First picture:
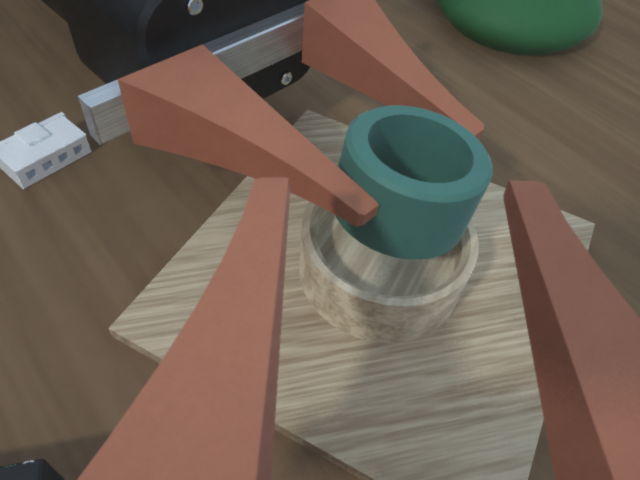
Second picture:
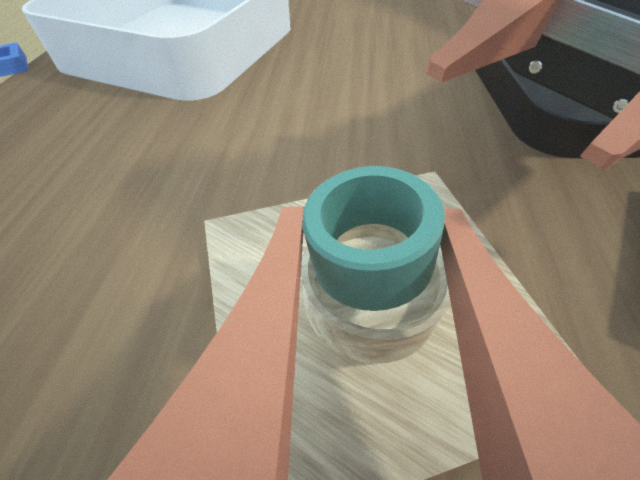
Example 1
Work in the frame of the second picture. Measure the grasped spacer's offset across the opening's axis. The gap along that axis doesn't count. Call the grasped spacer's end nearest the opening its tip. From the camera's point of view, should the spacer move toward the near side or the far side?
Toward the far side.
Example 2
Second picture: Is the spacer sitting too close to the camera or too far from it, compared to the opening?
Too close
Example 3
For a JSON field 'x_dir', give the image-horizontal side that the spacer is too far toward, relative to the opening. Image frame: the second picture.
left
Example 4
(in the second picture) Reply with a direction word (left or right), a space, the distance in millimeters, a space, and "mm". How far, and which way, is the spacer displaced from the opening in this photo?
left 2.1 mm
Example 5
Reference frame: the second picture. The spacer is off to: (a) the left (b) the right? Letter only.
a
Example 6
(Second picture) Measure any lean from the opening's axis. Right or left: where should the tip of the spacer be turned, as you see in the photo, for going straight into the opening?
left
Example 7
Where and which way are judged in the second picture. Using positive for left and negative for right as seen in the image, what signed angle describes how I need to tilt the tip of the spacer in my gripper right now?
7°
